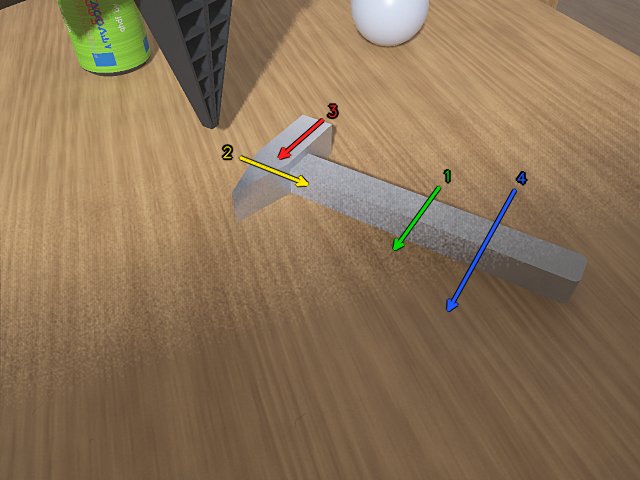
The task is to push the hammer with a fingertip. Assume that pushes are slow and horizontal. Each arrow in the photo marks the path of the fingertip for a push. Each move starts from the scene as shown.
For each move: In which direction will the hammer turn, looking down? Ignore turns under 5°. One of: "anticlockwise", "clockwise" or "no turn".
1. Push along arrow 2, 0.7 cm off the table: anticlockwise
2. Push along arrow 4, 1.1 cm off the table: clockwise
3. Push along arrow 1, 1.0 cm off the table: clockwise
